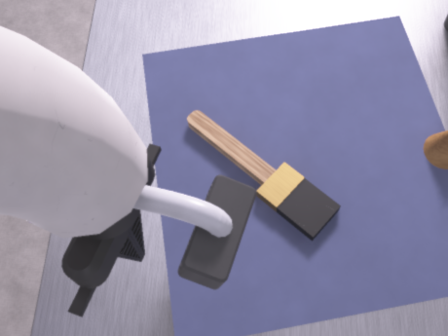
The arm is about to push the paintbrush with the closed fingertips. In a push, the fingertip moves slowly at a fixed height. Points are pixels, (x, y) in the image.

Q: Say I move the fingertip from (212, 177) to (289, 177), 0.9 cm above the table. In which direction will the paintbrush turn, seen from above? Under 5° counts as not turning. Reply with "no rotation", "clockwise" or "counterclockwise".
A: no rotation
